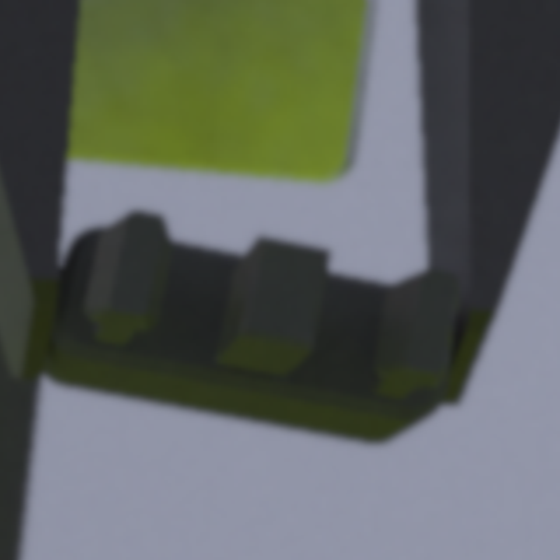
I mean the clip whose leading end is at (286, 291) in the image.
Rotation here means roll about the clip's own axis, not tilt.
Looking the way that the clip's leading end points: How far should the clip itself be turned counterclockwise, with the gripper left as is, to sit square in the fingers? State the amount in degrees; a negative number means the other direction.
-7

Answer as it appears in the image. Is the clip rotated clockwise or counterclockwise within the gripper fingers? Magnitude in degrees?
Clockwise, 7°

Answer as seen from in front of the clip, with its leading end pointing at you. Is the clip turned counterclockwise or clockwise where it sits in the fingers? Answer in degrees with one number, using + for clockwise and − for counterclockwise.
7
